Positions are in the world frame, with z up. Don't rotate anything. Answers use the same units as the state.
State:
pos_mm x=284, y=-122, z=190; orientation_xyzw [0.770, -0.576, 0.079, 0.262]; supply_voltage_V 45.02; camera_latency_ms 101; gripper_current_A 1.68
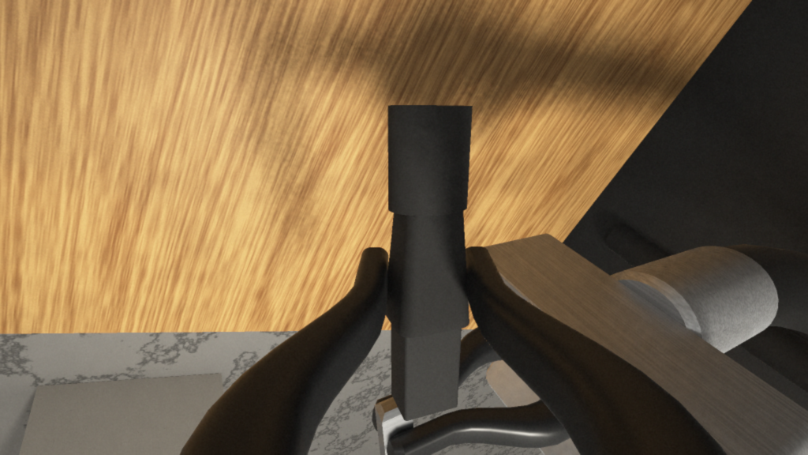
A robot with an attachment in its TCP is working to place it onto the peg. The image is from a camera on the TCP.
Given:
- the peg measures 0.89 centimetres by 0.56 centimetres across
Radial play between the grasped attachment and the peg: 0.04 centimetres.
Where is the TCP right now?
x=284, y=-122, z=190
